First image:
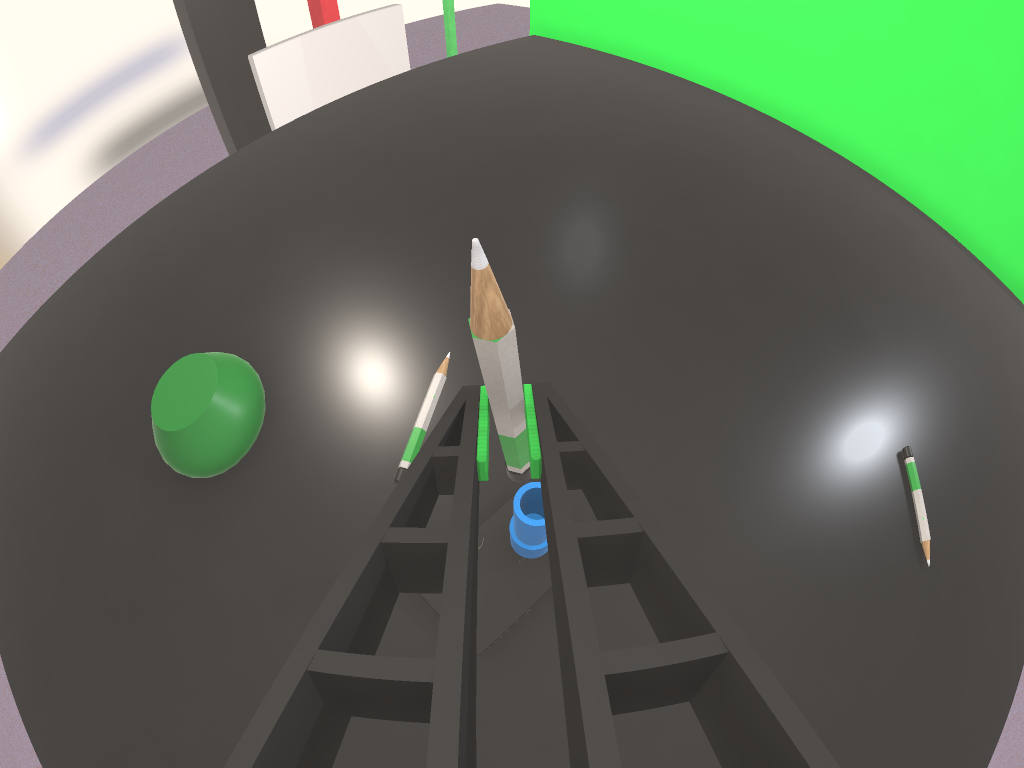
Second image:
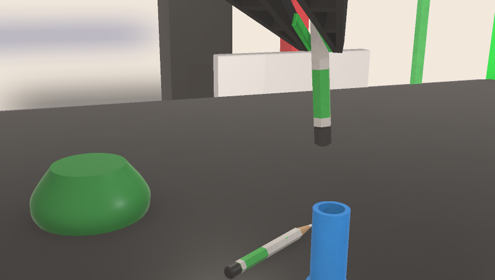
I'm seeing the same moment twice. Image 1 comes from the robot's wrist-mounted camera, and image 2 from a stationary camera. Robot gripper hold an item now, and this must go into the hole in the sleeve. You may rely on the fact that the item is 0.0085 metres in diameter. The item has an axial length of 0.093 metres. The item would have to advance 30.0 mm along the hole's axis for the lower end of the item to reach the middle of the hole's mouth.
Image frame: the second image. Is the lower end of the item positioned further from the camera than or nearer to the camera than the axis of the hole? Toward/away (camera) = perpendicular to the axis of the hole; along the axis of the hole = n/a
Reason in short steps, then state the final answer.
The second image: bottom at [323, 144], hole at [331, 208]
The first image: bottom at [520, 471], hole at [536, 503]
Let g be the gap along the axis, d the offset away from the second image's camera, and s the offset to the right in the second image
s ≈ -5.4 mm
In the second image it looks 29.1 mm out along the axis: 0.92 g + 0.4 d = 29.1
In the first image it looks 9.4 mm out along the axis: 0.28 g + 0.85 d + 0.44 s = 9.4
Solving: g = 29.9 mm, d = 4.0 mm
Answer: Further

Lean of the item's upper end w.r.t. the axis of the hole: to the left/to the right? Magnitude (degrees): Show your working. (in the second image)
Bottom at [323, 144]
30 mm back along its center line: [321, 80]
If it were straight, that would be at [326, 80]
The difference has a component of 5.1 px to the left
At about 2.25 px/mm, that's 5.1 / 2.25 = 2.3 mm
Its upper end leans asin(2.3 / 30) = 4° that way, so its bottom points to the right
Answer: Left, 4°

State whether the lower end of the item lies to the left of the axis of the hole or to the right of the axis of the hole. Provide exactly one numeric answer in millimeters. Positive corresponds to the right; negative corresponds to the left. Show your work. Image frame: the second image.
Bottom at [323, 144], hole at [331, 208]
Gap along the axis ≈ 30.0 mm
Pushed straight in, it lands at [320, 204]
Its miss has a component of 11.5 px to the left
Scale that way ≈ 2.13 px/mm
Offset = 11.5 / 2.13 = 5.4 mm
Answer: -5.4
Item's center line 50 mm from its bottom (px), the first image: [505, 393]
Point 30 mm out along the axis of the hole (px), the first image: [540, 477]
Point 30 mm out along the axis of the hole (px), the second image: [334, 147]
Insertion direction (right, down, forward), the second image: [0.00, 0.96, 0.28]
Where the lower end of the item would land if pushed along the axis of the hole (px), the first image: [519, 498]

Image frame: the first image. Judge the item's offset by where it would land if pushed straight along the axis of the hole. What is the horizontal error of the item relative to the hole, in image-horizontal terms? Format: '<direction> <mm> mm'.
left 6.6 mm

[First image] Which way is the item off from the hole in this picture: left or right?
left
